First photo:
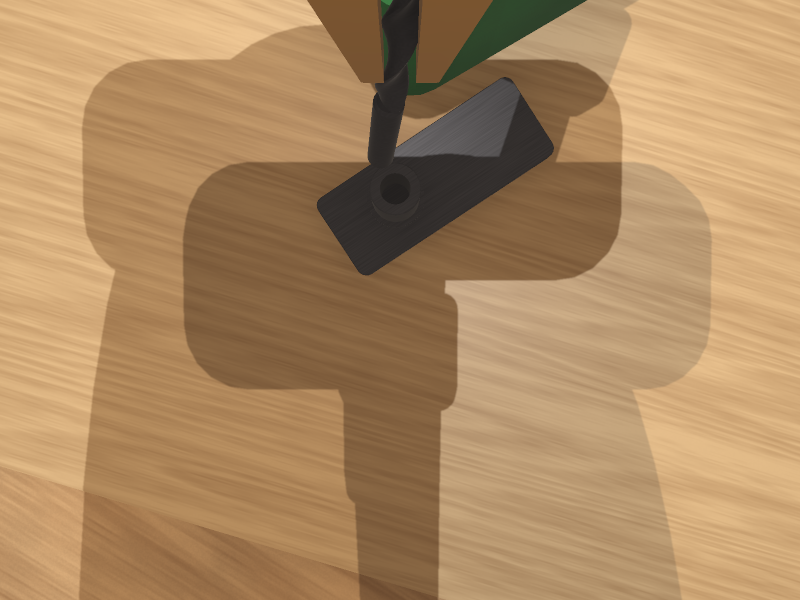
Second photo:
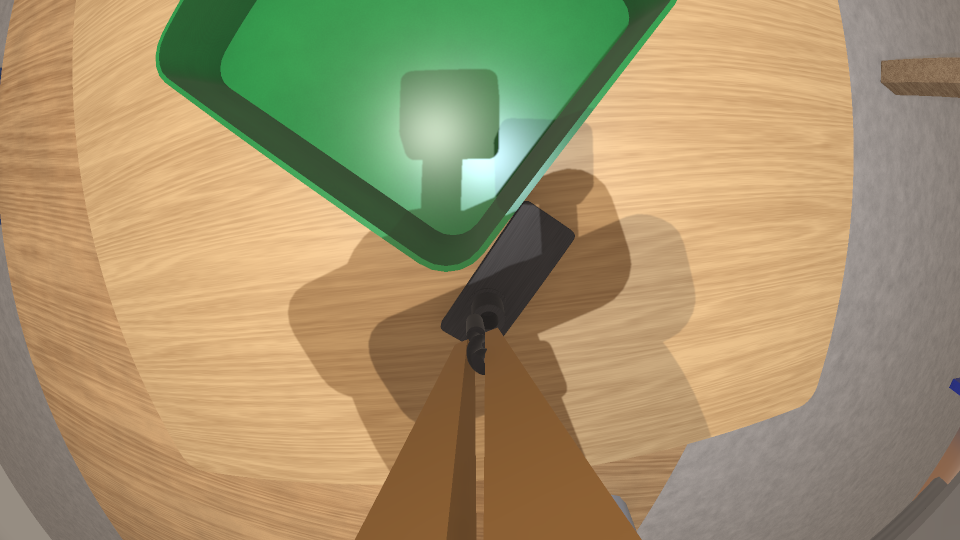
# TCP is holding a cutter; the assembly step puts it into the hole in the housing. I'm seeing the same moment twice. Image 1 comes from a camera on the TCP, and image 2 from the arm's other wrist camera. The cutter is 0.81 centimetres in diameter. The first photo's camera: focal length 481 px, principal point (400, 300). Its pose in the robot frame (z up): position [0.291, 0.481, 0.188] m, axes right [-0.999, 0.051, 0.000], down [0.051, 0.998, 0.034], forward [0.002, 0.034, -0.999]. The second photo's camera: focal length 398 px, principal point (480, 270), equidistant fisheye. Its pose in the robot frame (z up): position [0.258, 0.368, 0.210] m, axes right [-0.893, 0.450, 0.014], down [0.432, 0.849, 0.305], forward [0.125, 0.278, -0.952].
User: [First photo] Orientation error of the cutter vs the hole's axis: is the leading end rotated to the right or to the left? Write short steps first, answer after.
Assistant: Leading end at (380, 157)
50 mm back along its center line: (397, 47)
If it were straight, that would be at (370, 94)
The difference has a component of 27.1 px to the right
At about 4.75 px/mm, that's 27.1 / 4.75 = 5.7 mm
Its back end leans asin(5.7 / 50) = 7° that way, so its leading end points to the left
=> Left
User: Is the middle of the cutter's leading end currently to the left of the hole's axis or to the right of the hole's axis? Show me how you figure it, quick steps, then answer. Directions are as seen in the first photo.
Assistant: Leading end at (380, 157), hole at (395, 188)
Gap along the axis ≈ 11.7 mm
Pushed straight in, it lands at (381, 166)
Its miss has a component of 13.5 px to the left
Scale that way ≈ 2.96 px/mm
Offset = 13.5 / 2.96 = 4.6 mm
=> Left
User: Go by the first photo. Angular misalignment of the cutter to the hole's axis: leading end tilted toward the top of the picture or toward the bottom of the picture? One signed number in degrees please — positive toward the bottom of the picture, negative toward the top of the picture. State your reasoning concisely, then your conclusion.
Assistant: Leading end at (380, 157)
50 mm back along its center line: (397, 47)
If it were straight, that would be at (370, 94)
The difference has a component of 49.7 px toward the top of the picture
At about 4.83 px/mm, that's 49.7 / 4.83 = 10.3 mm
Its back end leans asin(10.3 / 50) = 12° that way, so its leading end points toward the bottom of the picture
=> +12
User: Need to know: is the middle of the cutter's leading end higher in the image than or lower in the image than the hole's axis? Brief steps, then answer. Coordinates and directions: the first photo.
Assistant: Leading end at (380, 157), hole at (395, 188)
Gap along the axis ≈ 11.7 mm
Pushed straight in, it lands at (381, 166)
Its miss has a component of 22.3 px toward the top of the picture
Scale that way ≈ 2.98 px/mm
Offset = 22.3 / 2.98 = 7.5 mm
=> Higher
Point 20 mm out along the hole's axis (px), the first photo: (394, 175)
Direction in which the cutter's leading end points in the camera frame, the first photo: [-0.11, 0.17, 0.98]
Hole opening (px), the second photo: (488, 320)
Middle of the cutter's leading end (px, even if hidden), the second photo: (474, 321)
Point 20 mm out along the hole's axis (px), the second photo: (490, 338)
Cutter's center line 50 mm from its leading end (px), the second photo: (477, 349)
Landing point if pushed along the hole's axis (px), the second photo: (474, 311)
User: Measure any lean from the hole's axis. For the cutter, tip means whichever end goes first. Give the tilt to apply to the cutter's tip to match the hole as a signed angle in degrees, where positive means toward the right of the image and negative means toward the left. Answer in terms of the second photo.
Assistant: +2°
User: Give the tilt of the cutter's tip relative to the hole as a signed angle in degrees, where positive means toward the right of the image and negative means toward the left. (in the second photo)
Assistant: -2°
